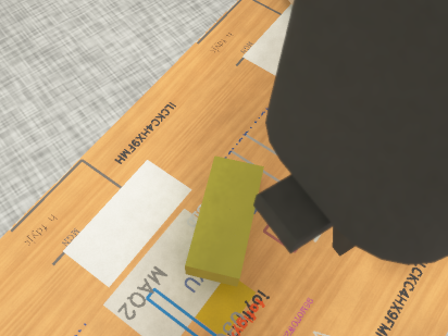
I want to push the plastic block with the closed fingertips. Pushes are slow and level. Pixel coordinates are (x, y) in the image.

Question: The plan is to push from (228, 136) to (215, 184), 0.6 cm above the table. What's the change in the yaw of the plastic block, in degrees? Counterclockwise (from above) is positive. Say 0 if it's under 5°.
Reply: 12

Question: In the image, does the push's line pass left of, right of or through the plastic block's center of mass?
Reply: Left of it

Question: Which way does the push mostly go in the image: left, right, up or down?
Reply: down
